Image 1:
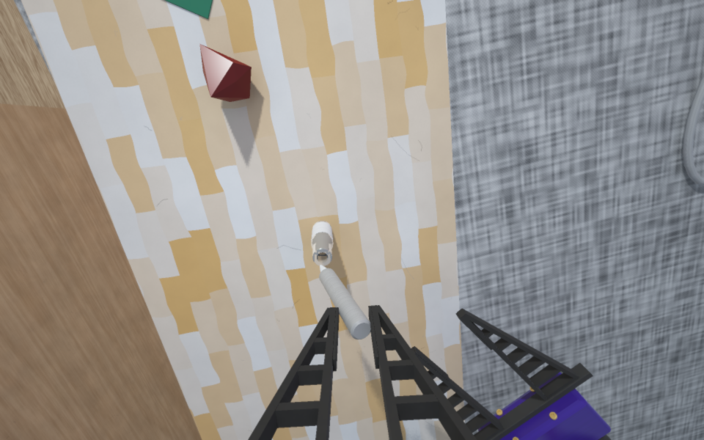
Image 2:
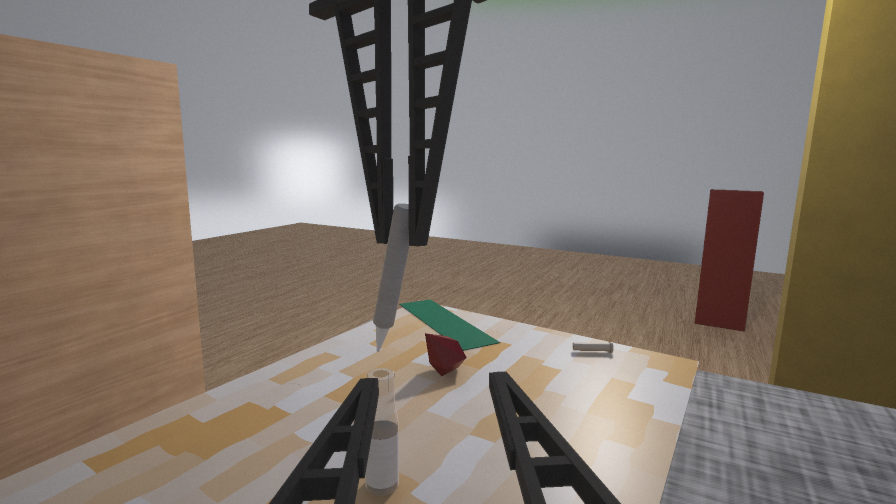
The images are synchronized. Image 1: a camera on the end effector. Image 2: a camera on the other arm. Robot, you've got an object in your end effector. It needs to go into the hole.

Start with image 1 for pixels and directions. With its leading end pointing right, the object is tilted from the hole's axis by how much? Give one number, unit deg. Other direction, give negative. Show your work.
Leading end at (320, 265)
50 mm back along its center line: (344, 302)
If it were straight, that would be at (320, 307)
The difference has a component of 23.6 px right
At about 1.94 px/mm, that's 23.6 / 1.94 = 12.2 mm
Its rear end leans asin(12.2 / 50) = 14° that way, so its leading end points left
Final answer: -14
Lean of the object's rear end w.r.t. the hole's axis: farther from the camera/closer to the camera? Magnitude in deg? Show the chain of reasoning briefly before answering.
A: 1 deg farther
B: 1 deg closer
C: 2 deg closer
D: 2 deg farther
Leading end at (320, 265)
50 mm back along its center line: (344, 302)
If it were straight, that would be at (320, 307)
The difference has a component of 2.3 px closer to the camera
At about 1.69 px/mm, that's 2.3 / 1.69 = 1.4 mm
Its rear end leans asin(1.4 / 50) = 2° that way, so its leading end points farther from the camera
Final answer: C
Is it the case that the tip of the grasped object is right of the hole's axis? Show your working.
Leading end at (320, 265), hole at (322, 257)
Gap along the axis ≈ 11.9 mm
Pushed straight in, it lands at (320, 258)
Its miss has a component of 1.6 px left
Scale that way ≈ 1.43 px/mm
Offset = 1.6 / 1.43 = 1.1 mm
Final answer: No
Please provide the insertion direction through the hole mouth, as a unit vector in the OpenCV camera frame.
[-0.12, -0.29, 0.95]
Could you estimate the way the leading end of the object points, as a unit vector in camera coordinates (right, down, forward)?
[-0.36, -0.26, 0.90]
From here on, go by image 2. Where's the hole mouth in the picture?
(380, 373)
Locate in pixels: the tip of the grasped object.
(377, 351)
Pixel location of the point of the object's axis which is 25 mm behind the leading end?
(386, 306)
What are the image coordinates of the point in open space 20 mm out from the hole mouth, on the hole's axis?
(380, 335)
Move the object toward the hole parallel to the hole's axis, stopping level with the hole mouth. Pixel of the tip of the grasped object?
(378, 373)
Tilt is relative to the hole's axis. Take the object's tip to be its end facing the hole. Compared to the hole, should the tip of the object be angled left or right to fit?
Right.
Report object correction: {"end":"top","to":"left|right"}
{"end":"top","to":"left"}
